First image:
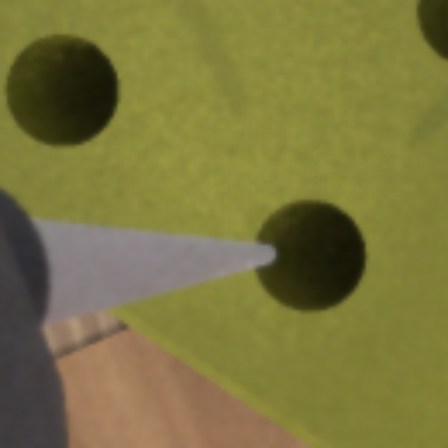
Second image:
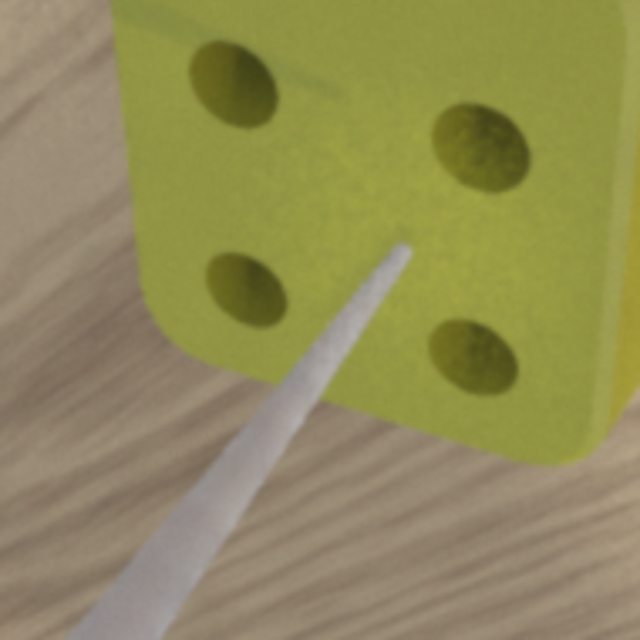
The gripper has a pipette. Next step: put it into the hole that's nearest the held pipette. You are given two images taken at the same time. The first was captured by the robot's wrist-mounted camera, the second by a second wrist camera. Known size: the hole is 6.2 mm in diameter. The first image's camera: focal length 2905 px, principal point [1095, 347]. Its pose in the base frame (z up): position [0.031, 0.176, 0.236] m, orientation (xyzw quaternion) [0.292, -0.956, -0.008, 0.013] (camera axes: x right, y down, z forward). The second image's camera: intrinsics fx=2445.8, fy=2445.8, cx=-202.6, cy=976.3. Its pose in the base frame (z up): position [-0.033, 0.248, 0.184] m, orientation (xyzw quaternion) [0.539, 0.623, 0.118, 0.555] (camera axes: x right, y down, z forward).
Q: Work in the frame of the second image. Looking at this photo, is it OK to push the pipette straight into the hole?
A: Yes. It's lined up and straight, so slide it straight in.
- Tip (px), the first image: [265, 254]
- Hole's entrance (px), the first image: [309, 255]
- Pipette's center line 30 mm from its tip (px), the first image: [84, 268]
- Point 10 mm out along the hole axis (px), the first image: [261, 254]
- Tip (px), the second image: [403, 251]
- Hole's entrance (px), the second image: [480, 148]
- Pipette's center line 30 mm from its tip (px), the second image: [134, 612]
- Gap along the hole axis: 9.3 mm
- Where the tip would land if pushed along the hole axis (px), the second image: [480, 148]
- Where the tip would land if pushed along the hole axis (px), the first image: [310, 255]

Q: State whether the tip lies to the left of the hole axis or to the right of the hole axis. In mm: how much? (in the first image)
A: 0.0 mm

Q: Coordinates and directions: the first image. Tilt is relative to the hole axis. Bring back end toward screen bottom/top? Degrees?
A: Toward screen top, 2°
